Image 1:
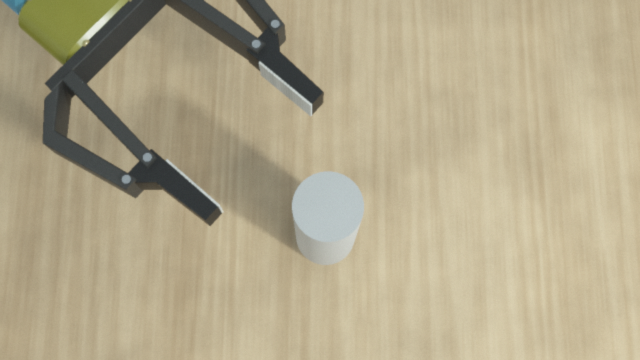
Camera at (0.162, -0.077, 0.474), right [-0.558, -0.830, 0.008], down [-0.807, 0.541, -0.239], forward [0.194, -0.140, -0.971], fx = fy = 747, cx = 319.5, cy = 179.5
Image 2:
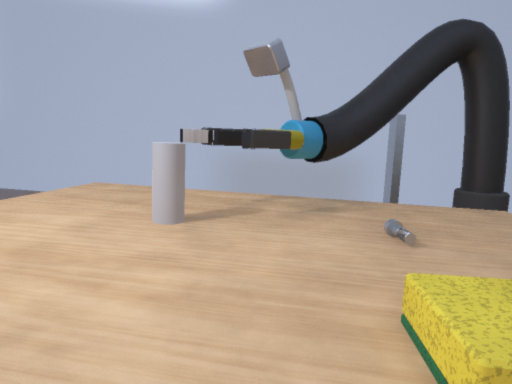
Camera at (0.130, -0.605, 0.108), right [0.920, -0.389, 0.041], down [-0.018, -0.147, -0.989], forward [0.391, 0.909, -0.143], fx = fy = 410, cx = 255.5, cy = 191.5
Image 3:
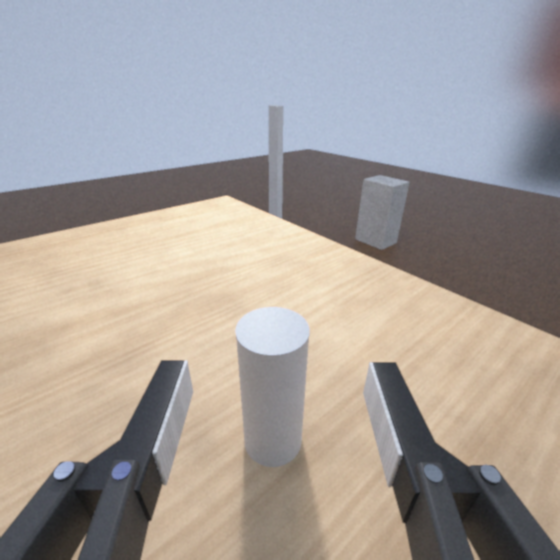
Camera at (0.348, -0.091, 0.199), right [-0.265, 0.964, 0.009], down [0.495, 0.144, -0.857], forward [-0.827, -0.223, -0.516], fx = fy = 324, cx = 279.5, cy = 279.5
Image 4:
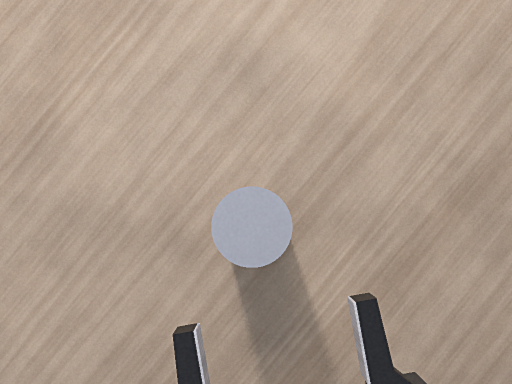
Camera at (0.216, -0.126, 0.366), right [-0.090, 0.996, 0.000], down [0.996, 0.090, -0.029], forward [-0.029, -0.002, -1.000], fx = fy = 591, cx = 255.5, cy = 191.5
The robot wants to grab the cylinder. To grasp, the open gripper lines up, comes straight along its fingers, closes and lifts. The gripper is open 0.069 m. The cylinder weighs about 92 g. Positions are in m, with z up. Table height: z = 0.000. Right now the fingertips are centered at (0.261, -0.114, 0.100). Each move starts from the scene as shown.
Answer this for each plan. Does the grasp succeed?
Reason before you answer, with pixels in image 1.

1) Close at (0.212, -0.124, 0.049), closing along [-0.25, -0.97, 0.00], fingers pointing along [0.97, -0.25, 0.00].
Open fingertips: (276, 263) and (389, 223)
Their height above the table: 0.049 m
Way in: clear.
The fingers overlap it by 0.006 m from their tips.
They only catch its edge, so the first finger pushes it aside.
Answer: No.

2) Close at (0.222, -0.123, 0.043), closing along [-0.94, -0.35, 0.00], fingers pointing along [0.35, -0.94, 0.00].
Open fingertips: (274, 197) and (370, 265)
Their height above the table: 0.043 m
Way in: clear.
The fingers overlap it by 0.014 m from their tips.
Width at the pads: 0.035 m
Once gripped, the pads press on it about 15° from head-on.
Weight: about 92 g
Center of mass: (326, 222)
The pads can hold that.
Answer: Yes.
